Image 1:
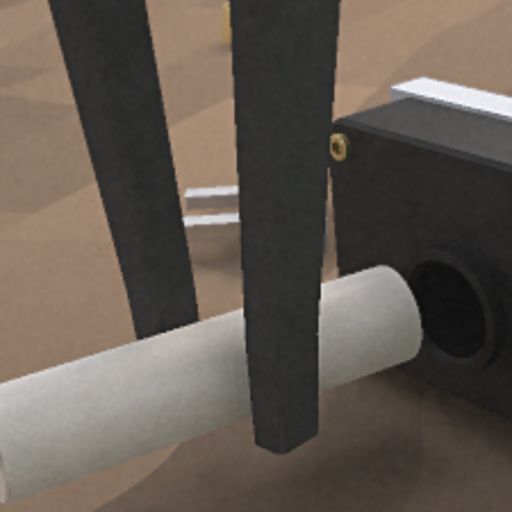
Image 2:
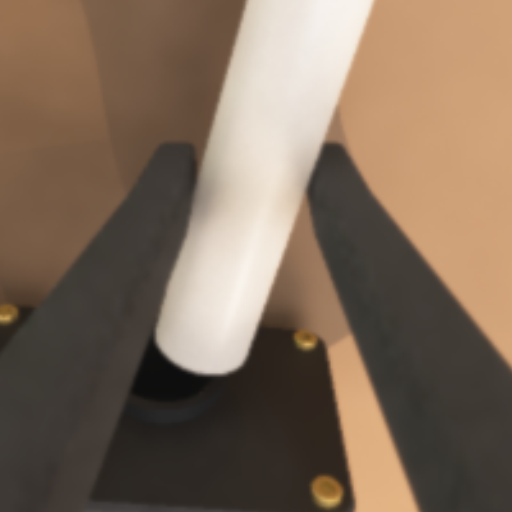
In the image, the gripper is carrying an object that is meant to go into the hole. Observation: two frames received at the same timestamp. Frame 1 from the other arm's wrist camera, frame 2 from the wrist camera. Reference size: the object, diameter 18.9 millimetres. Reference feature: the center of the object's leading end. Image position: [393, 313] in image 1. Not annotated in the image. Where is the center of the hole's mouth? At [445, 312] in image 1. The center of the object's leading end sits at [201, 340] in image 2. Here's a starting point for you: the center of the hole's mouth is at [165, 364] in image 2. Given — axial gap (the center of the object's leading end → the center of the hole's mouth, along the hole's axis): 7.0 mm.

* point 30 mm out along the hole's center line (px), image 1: [325, 368]
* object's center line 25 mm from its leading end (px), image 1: [278, 351]
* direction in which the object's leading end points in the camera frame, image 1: [0.82, -0.29, 0.50]
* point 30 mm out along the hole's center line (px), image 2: [174, 237]
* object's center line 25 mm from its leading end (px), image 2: [235, 235]
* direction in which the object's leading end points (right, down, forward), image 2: [-0.28, 0.88, 0.40]
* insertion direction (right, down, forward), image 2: [-0.11, 0.90, 0.41]
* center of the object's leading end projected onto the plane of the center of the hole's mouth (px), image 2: [199, 367]
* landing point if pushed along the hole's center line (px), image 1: [419, 301]
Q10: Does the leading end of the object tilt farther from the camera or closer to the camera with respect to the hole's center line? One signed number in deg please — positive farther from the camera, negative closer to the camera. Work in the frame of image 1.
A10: -8
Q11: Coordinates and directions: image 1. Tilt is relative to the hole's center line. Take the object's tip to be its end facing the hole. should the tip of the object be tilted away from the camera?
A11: yes
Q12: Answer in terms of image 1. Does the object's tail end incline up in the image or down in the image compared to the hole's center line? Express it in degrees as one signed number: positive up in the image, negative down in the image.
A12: 5
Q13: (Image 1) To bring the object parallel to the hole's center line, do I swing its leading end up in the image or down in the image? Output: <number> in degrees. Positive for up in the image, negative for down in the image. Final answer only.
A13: 5
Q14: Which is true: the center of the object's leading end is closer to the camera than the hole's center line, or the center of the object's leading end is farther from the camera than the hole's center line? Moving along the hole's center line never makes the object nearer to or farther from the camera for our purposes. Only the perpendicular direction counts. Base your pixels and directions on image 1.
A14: farther
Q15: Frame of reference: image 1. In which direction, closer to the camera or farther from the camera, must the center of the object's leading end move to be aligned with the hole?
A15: closer
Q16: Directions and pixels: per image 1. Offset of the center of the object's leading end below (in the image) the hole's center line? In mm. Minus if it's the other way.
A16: -4.1
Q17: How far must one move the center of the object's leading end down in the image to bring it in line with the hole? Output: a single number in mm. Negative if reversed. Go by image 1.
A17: 4.1
